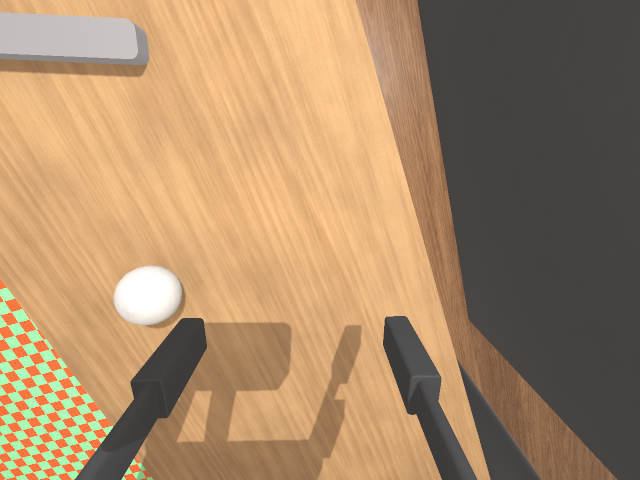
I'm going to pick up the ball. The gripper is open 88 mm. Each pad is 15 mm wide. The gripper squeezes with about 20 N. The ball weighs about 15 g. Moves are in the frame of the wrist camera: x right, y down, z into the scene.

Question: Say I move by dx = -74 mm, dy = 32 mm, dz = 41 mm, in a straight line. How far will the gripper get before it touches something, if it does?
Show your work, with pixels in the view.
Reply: Path of the gripper's tip: (295, 332) to (183, 361)
Height above the table: 58 mm to 27 mm
Nothing is in the way.
Answer: All the way
